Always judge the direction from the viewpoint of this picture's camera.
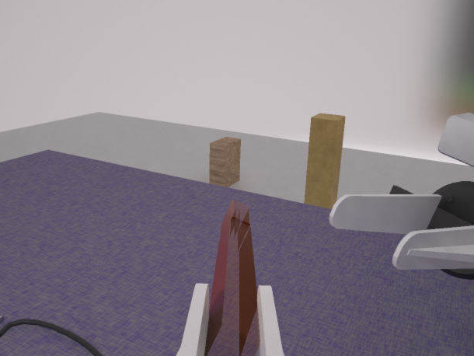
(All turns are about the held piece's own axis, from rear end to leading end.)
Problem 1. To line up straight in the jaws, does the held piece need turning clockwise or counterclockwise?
Counterclockwise

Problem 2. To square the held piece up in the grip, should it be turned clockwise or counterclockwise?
Counterclockwise
